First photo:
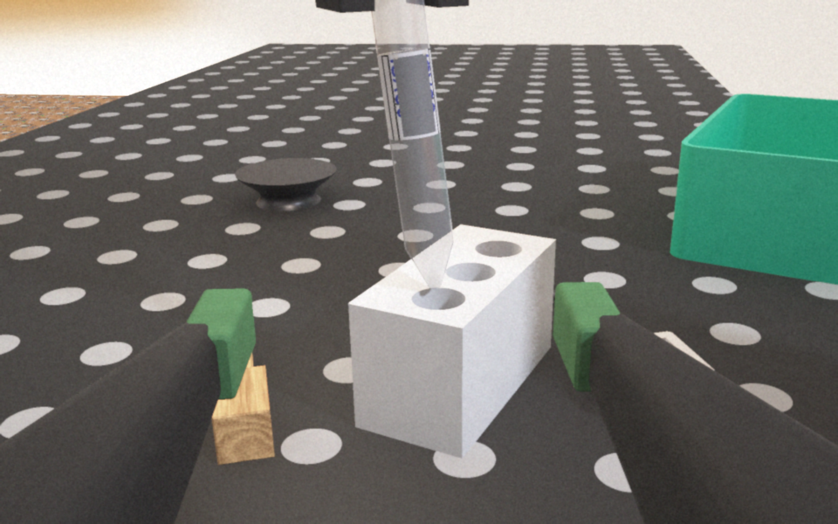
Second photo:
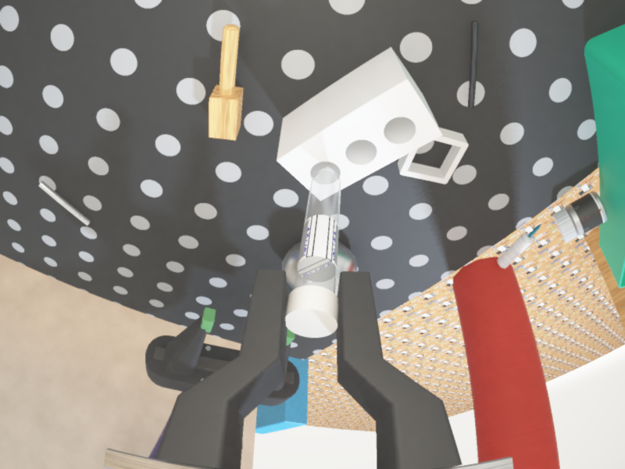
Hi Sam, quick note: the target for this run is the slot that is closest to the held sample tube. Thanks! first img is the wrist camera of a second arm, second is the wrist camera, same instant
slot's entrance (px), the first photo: (438, 298)
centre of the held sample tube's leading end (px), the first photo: (435, 286)
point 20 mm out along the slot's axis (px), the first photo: (437, 233)
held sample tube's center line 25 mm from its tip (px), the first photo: (424, 204)
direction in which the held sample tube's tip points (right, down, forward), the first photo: [0.13, 0.94, 0.31]
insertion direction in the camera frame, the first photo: [0.02, 0.93, 0.38]
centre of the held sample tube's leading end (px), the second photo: (327, 168)
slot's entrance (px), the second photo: (325, 173)
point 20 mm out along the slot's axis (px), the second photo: (325, 200)
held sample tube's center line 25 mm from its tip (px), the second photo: (324, 198)
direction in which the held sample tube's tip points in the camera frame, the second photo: [0.10, -0.69, 0.72]
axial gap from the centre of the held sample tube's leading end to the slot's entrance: 0.18 cm
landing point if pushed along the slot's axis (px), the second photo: (327, 166)
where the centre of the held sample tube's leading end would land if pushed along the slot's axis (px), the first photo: (435, 292)
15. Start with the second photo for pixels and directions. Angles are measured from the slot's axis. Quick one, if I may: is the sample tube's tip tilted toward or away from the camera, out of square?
Away
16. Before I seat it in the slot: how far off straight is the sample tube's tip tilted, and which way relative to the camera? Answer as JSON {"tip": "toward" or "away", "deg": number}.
{"tip": "away", "deg": 7}
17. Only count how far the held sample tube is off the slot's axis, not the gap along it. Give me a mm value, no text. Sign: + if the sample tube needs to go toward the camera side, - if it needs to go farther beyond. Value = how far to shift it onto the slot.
-4.4
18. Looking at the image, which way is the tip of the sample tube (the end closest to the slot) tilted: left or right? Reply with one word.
right
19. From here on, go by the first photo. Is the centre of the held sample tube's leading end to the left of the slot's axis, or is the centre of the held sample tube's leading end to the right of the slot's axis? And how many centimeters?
0.10 cm left
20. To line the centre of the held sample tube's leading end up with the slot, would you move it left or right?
right
